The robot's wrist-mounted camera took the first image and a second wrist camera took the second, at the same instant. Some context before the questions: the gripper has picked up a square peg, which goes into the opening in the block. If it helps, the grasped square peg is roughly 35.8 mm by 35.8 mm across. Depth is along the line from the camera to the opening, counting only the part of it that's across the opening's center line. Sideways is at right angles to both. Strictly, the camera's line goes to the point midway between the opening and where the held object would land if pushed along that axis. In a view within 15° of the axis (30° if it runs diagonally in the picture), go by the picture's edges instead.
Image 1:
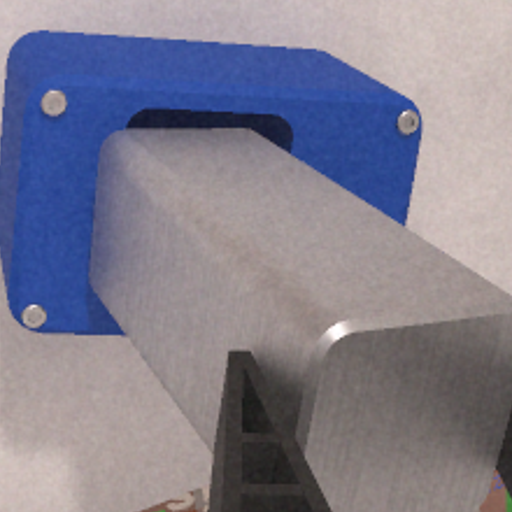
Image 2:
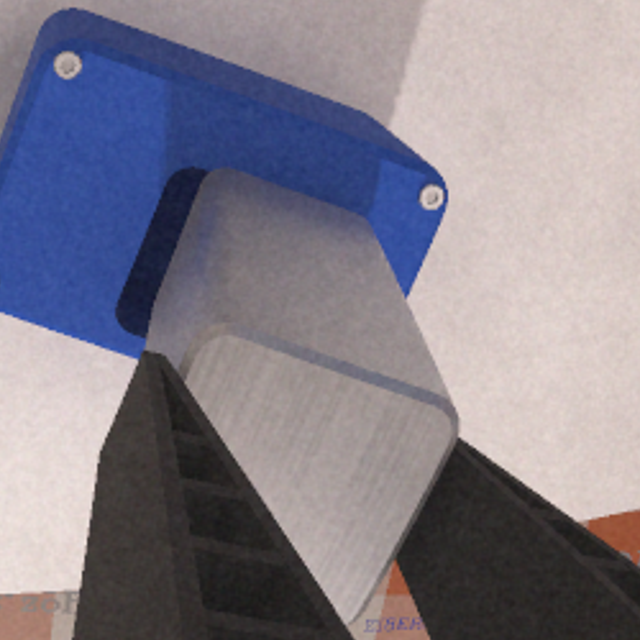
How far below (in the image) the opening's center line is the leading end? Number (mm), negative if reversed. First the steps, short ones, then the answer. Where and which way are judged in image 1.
Leading end at [175, 211], opening at [203, 195]
Gap along the axis ≈ 2.5 mm
Pushed straight in, it lands at [172, 207]
Its miss has a component of 10.7 px down in the image
Scale that way ≈ 4.53 px/mm
Offset = 10.7 / 4.53 = 2.4 mm
So: 2.4
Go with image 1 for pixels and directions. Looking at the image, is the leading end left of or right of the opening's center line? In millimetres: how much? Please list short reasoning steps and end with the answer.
Leading end at [175, 211], opening at [203, 195]
Gap along the axis ≈ 2.5 mm
Pushed straight in, it lands at [172, 207]
Its miss has a component of 30.0 px left
Scale that way ≈ 4.66 px/mm
Offset = 30.0 / 4.66 = 6.4 mm
So: Left, 6.4 mm
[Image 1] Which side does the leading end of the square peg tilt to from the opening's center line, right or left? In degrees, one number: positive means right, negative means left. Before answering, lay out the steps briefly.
Leading end at [175, 211]
50 mm back along its center line: [281, 310]
If it were straight, that would be at [241, 313]
The difference has a component of 41.1 px right
At about 5.8 px/mm, that's 41.1 / 5.8 = 7.1 mm
Its tail end leans asin(7.1 / 50) = 8° that way, so its leading end points left
So: -8
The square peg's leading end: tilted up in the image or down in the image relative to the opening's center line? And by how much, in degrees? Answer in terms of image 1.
0°
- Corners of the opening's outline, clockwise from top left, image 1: [127, 106], [296, 115], [271, 276], [108, 272]
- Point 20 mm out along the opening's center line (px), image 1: [228, 228]
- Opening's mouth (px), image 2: [225, 273]
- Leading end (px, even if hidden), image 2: [262, 274]
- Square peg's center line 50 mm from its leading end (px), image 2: [271, 368]
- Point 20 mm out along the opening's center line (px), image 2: [240, 310]
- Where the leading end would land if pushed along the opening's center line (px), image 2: [260, 270]
